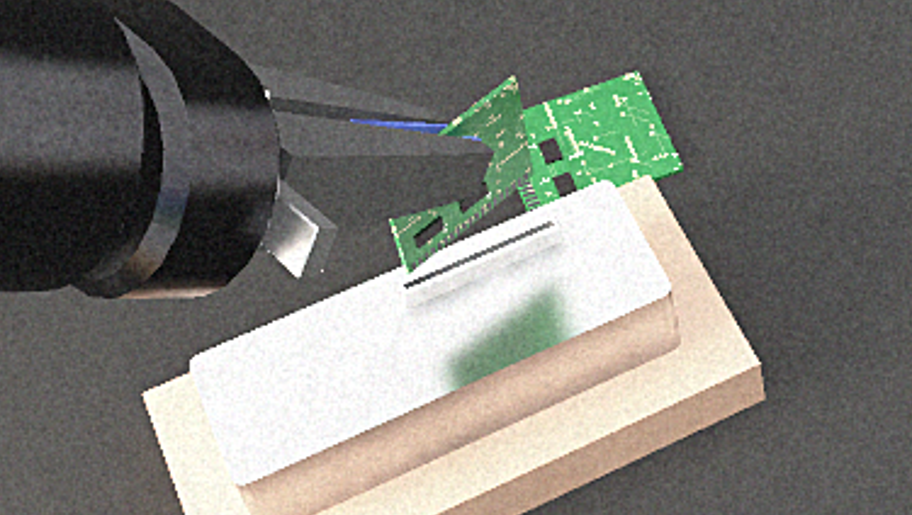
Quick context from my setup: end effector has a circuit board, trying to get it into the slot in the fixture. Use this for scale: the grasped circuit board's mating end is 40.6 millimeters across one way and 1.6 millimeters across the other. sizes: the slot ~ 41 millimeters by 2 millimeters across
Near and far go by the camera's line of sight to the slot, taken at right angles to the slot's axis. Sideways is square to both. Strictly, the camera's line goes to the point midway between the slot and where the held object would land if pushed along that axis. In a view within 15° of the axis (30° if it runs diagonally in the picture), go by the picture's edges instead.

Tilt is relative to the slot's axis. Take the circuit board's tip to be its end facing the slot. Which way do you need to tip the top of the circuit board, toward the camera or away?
away
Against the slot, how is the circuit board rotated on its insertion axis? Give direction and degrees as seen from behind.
Anticlockwise 18°
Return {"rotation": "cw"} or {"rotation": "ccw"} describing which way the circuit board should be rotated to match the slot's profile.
{"rotation": "cw"}
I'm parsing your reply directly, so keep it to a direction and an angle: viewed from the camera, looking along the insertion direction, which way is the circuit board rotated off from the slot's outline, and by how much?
counterclockwise 18°
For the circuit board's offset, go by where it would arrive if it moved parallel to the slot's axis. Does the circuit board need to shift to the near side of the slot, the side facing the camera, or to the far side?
far
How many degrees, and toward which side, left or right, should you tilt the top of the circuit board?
2 degrees, left
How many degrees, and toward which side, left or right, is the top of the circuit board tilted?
2 degrees, right
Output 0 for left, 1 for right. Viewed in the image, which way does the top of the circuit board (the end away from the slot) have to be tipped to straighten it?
0
